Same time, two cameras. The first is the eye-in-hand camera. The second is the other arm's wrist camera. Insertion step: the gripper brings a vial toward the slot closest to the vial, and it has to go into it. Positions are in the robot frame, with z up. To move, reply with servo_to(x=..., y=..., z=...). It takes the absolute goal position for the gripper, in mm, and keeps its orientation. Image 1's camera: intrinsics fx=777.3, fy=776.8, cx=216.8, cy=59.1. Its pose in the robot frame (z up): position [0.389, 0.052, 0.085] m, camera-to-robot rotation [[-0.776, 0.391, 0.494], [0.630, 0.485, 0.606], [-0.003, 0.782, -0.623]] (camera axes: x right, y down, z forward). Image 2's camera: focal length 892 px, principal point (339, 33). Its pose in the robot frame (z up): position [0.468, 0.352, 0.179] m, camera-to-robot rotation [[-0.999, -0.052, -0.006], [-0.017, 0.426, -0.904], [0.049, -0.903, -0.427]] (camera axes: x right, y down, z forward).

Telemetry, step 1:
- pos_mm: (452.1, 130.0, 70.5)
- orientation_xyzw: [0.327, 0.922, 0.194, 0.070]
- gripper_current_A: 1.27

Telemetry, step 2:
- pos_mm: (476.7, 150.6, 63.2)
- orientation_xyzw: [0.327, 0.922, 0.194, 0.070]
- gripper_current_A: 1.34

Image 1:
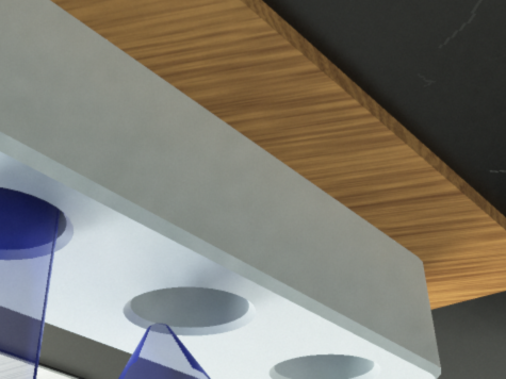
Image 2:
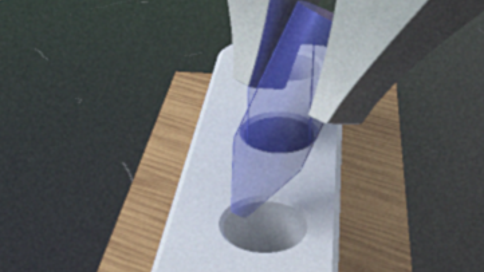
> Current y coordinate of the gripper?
150.6
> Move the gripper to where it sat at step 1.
servo_to(x=452.1, y=130.0, z=70.5)
